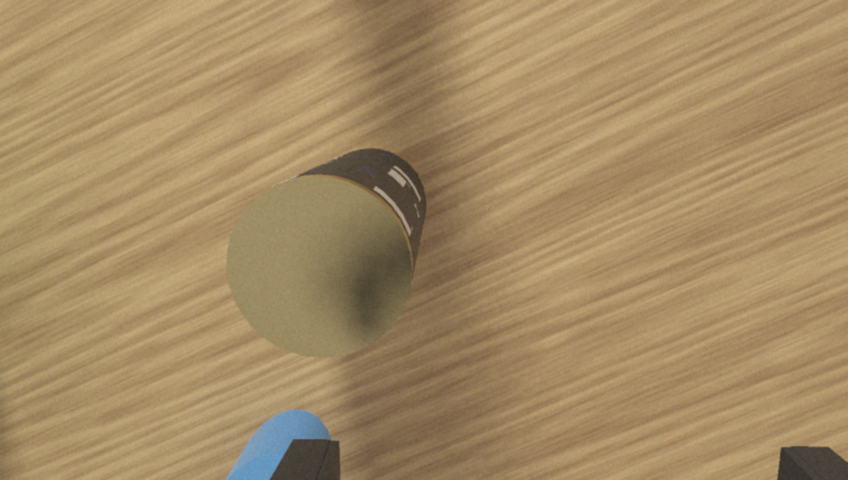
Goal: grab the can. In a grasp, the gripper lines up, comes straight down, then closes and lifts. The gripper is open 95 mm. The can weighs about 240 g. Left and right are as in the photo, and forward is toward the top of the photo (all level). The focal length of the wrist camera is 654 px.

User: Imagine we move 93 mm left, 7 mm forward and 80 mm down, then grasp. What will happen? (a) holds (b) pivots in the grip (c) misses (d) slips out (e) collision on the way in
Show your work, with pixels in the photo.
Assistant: Open fingertips: [107, 316] and [383, 319]
Their height above the table: 102 mm
Way in: a finger hits the can at [373, 341].
Answer: e
